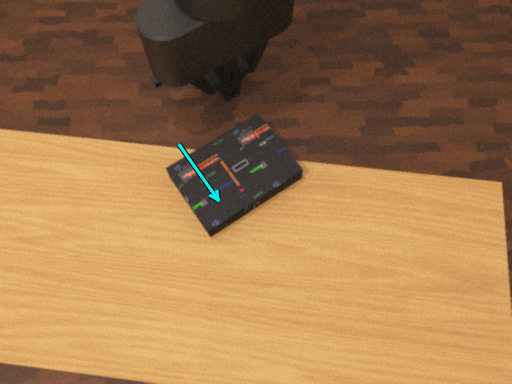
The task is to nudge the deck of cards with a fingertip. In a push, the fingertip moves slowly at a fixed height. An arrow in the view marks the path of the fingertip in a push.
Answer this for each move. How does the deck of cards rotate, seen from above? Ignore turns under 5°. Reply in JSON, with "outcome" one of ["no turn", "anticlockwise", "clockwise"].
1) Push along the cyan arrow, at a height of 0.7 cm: {"outcome": "anticlockwise"}
